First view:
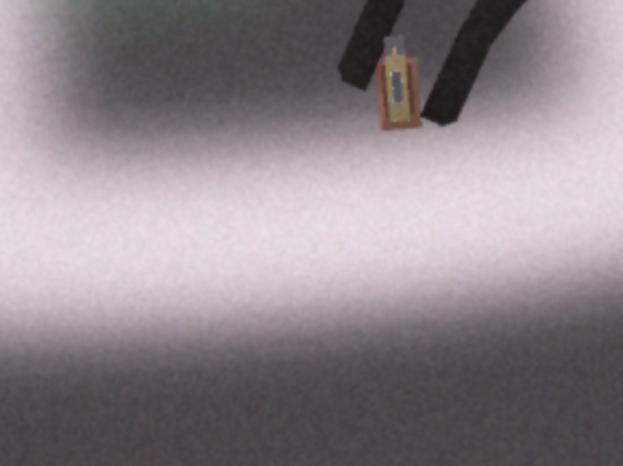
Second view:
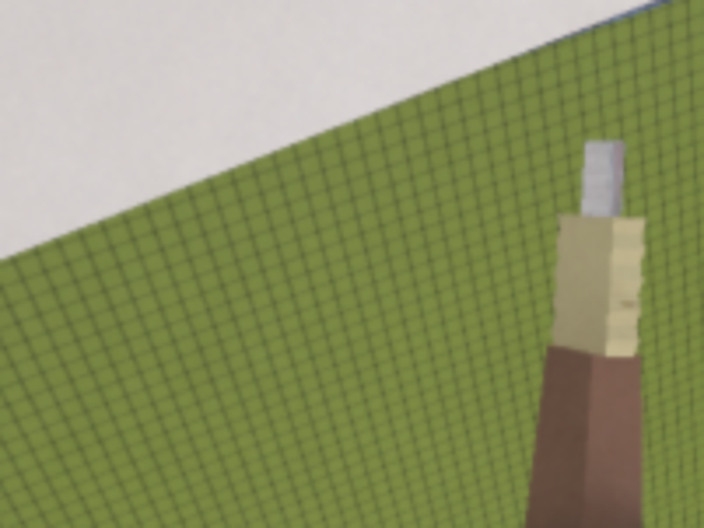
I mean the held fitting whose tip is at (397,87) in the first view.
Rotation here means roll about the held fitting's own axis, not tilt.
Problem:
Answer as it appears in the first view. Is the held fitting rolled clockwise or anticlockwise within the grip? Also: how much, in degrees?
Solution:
29 degrees anticlockwise

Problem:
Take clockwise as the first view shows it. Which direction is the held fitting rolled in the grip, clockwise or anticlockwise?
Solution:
Anticlockwise

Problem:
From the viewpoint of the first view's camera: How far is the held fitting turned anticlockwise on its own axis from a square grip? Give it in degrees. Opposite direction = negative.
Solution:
29

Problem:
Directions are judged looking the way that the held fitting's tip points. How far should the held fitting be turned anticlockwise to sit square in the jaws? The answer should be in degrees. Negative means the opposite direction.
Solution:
29
